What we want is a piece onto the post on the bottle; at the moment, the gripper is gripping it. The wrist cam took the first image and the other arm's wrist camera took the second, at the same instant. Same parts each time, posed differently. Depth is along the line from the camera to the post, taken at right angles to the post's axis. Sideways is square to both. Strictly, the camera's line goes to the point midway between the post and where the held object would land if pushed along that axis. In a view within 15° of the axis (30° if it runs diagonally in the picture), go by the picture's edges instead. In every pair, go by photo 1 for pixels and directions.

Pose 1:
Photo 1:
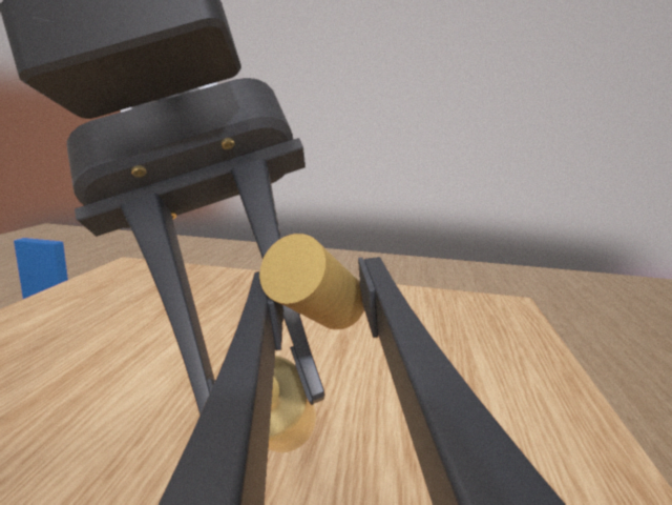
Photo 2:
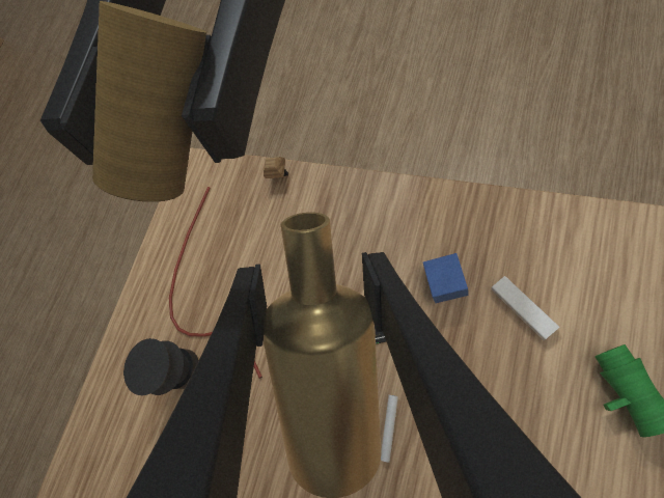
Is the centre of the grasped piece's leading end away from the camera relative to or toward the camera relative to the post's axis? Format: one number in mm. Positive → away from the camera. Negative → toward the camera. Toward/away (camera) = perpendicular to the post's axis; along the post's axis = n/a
7.4

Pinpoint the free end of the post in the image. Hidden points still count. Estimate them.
[251, 378]

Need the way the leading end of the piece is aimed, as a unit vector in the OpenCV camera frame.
[0.36, 0.37, 0.86]

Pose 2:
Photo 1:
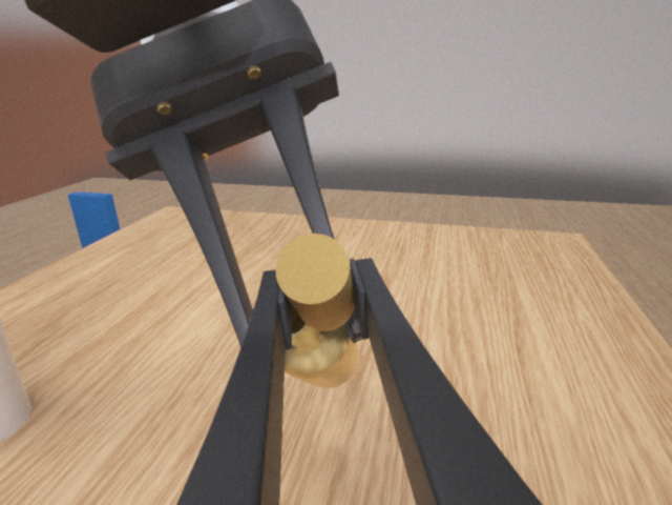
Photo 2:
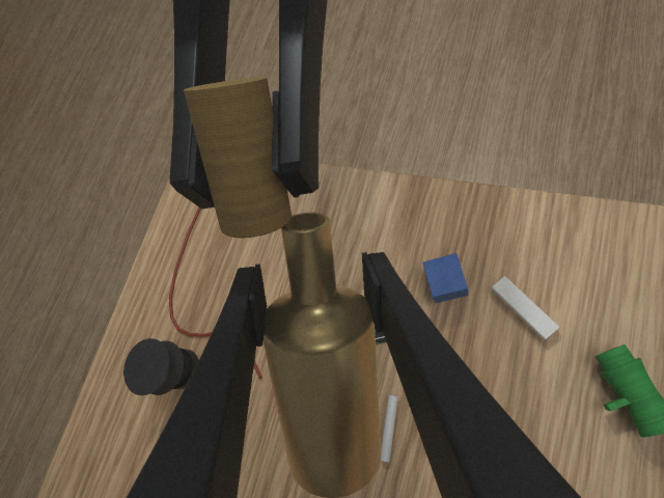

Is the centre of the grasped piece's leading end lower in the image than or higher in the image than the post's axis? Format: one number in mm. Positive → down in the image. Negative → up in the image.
-3.8

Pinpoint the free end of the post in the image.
[290, 317]

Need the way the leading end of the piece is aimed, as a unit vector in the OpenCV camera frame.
[0.08, 0.38, 0.92]
